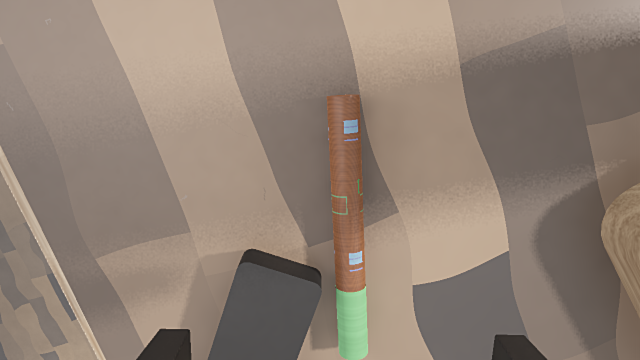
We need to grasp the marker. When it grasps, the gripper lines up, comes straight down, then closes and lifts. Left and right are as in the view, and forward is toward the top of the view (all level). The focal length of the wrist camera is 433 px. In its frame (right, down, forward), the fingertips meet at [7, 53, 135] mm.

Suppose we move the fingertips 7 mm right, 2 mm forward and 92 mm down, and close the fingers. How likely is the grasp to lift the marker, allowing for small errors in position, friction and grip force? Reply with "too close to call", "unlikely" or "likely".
too close to call
